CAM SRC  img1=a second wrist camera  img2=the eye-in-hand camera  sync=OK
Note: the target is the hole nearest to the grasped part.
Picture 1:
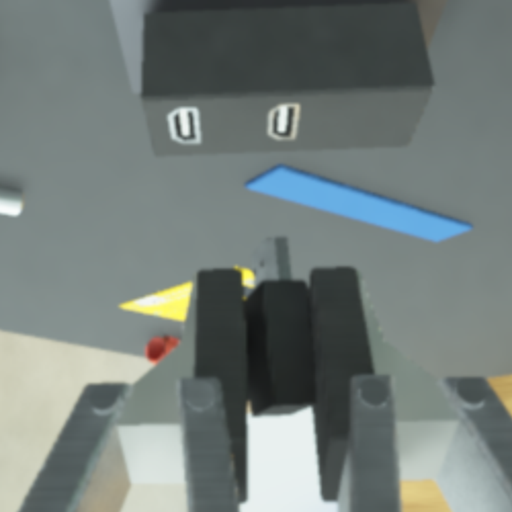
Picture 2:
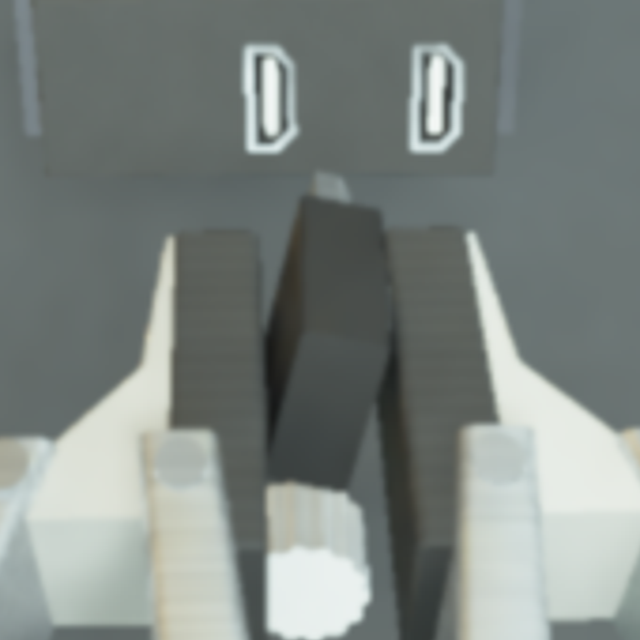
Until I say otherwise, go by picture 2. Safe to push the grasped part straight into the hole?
No. Twist the grasped part 13 degrees counterclockwise, as seen from its back end. Move the grasped part 5.5 mm left. Then push it straight in.

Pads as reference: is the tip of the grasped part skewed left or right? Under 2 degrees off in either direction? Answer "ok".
right
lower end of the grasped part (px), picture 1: (267, 247)
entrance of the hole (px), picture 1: (283, 122)
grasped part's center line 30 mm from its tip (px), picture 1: (282, 408)
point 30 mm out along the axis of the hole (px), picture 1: (294, 252)
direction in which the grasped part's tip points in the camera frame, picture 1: [-0.06, -0.86, 0.50]
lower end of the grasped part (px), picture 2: (321, 226)
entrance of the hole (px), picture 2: (271, 99)
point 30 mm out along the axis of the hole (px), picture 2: (272, 231)
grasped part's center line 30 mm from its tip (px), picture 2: (325, 410)
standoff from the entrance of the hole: 28.9 mm
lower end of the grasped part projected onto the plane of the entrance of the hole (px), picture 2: (312, 100)
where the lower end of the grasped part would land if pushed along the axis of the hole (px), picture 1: (258, 123)
